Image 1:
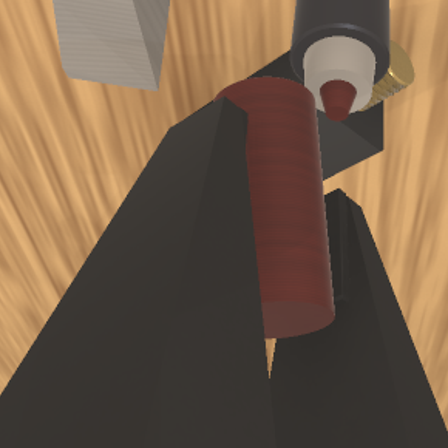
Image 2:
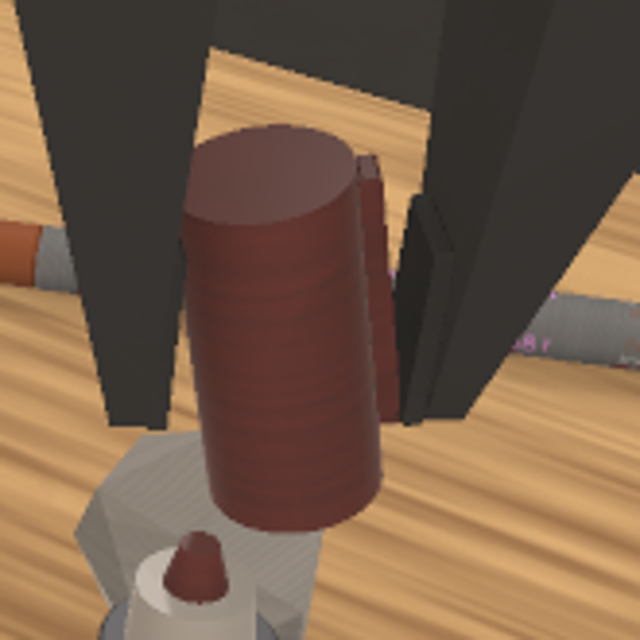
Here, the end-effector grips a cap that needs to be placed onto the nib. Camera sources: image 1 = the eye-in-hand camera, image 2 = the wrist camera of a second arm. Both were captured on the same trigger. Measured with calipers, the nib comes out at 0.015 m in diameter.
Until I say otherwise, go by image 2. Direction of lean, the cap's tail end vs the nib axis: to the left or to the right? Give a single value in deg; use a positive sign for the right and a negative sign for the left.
-11.1
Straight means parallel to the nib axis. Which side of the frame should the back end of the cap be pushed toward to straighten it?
Right
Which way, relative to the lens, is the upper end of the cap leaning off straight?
Toward the lens
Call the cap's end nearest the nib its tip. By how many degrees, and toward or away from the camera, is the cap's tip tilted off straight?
3.6 degrees, away from the camera.
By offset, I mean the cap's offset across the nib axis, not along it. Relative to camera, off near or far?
Far
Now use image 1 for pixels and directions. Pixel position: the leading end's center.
[264, 105]
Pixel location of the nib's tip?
[336, 113]
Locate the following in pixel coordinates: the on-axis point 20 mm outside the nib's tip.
[332, 199]
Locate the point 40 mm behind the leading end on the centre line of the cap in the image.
[273, 317]
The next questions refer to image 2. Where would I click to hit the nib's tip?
[200, 543]
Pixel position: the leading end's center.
[295, 480]
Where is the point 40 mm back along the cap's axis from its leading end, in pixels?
[261, 178]
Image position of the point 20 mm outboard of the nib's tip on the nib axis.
[216, 394]
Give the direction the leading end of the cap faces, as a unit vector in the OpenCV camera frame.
[0.20, 0.79, 0.58]
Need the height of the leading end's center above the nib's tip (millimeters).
2 mm
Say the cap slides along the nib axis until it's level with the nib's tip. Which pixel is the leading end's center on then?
[293, 497]
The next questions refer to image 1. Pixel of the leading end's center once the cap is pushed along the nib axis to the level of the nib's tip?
[265, 95]
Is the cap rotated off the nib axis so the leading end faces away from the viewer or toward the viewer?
toward
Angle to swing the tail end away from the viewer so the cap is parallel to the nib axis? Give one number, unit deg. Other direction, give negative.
-8.2
